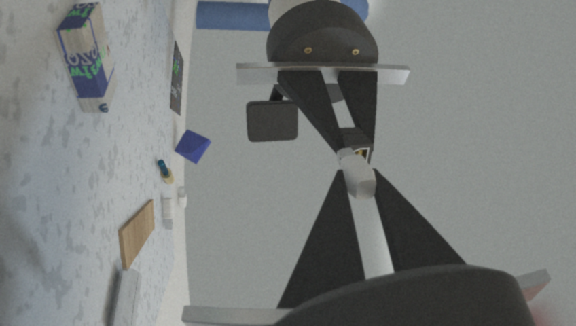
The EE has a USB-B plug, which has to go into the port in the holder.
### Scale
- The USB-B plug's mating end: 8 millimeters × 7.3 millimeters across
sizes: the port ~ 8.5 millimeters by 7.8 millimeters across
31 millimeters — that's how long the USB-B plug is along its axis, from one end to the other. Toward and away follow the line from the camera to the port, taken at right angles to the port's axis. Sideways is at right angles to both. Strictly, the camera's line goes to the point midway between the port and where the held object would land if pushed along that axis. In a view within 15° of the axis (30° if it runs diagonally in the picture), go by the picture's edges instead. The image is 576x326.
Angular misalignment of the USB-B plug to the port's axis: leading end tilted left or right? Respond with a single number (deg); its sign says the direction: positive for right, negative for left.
0
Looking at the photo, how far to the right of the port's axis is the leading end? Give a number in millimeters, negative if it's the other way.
-7.0
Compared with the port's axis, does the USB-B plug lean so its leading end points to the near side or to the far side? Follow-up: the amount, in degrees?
0°
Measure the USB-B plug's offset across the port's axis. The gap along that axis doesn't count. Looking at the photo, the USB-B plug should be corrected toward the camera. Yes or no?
No
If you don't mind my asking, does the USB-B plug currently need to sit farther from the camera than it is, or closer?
farther
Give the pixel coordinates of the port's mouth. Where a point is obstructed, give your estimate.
[360, 156]
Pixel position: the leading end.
[343, 154]
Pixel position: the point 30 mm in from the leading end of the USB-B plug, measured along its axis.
[365, 188]
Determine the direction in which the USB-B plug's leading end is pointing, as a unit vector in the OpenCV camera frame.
[-0.18, -0.50, 0.85]
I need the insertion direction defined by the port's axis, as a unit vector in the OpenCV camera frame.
[-0.18, -0.50, 0.85]
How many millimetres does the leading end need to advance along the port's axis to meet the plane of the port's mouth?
5.4 mm
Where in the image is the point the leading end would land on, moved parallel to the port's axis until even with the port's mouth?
[340, 149]
